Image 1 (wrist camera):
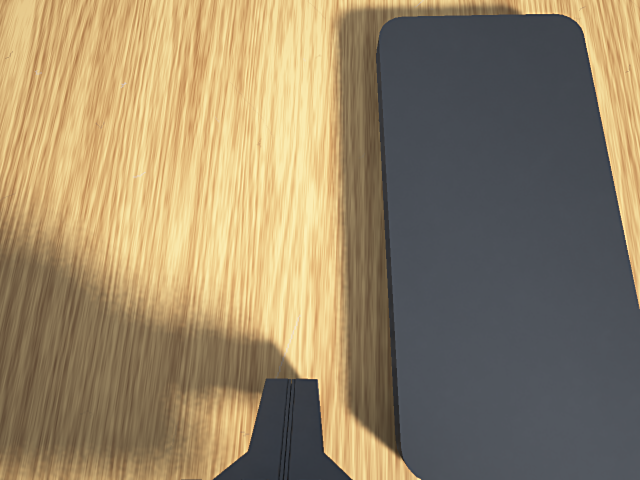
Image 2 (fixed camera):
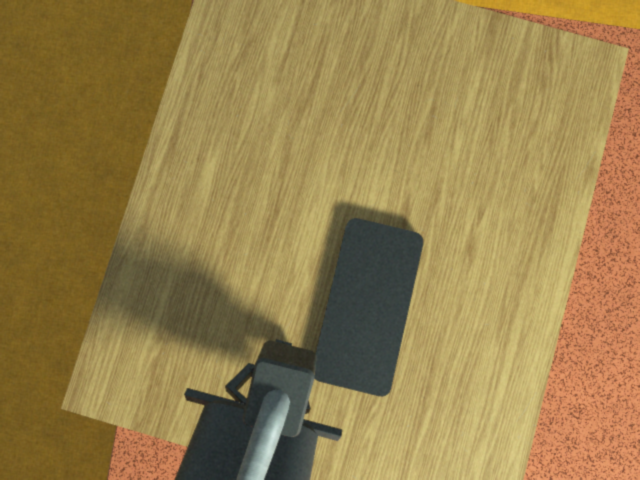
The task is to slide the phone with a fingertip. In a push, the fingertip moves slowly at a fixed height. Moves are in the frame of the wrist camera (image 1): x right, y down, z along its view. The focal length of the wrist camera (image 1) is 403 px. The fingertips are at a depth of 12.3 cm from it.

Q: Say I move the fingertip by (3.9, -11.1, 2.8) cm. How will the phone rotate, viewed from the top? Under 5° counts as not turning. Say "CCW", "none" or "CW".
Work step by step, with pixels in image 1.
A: The push goes from (292, 388) to (401, 63).
In image 1, it goes mostly up.
The center of mass is at (498, 219).
The push's line passes left of the center of mass.
Pushing up, left of the center of mass, turns it clockwise.
Answer: CW

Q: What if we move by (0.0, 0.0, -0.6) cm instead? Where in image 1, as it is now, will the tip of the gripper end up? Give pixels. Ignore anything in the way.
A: (291, 396)
